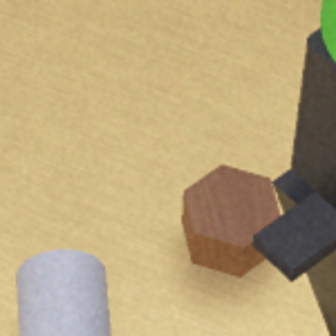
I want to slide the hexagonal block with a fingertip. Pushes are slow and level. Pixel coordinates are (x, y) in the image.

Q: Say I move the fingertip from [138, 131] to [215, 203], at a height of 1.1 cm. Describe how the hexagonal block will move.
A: It slides along with almost no turn.
